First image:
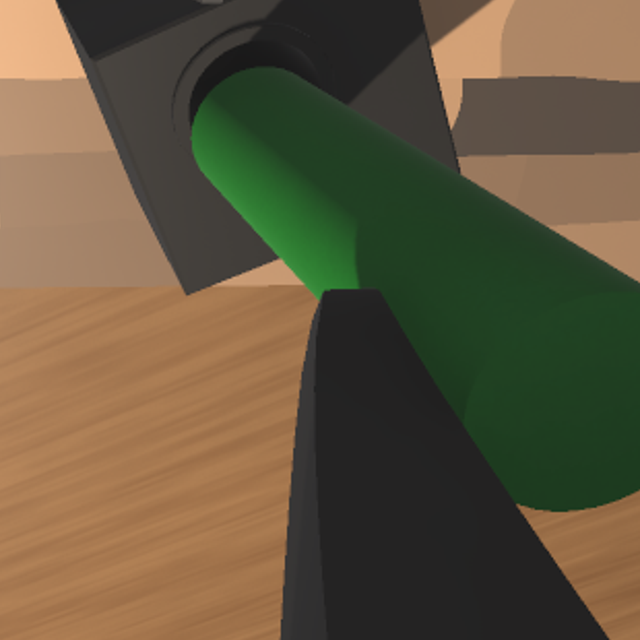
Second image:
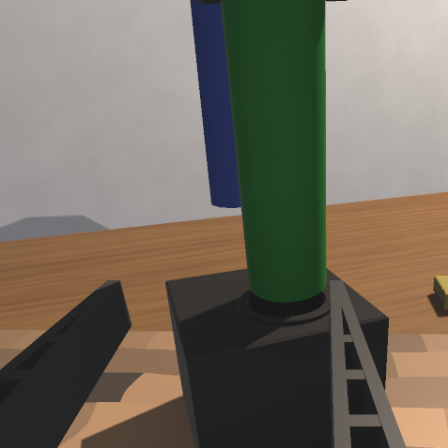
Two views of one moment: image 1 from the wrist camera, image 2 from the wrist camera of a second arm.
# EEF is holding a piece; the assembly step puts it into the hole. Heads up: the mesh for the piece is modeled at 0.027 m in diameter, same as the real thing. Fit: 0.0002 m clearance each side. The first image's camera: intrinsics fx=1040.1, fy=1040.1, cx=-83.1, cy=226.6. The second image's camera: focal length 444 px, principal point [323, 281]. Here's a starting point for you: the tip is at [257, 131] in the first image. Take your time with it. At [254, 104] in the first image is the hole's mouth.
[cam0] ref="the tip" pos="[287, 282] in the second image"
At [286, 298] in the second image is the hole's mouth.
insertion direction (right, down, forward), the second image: [0.01, 0.92, 0.38]
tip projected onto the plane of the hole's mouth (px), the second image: [288, 293]
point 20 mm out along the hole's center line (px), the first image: [288, 141]
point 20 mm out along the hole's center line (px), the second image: [283, 243]
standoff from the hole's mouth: 4.3 mm
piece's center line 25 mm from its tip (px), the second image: [284, 214]

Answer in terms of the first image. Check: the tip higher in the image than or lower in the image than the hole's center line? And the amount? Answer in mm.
4.4 mm lower

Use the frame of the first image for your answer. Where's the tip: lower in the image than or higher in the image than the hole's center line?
lower
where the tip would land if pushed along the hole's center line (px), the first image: [250, 124]
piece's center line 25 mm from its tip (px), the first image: [302, 169]

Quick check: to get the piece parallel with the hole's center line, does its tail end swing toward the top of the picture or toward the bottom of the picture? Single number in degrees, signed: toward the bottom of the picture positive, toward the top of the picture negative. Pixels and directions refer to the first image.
+6

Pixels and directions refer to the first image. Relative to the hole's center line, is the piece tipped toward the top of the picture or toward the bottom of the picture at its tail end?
up
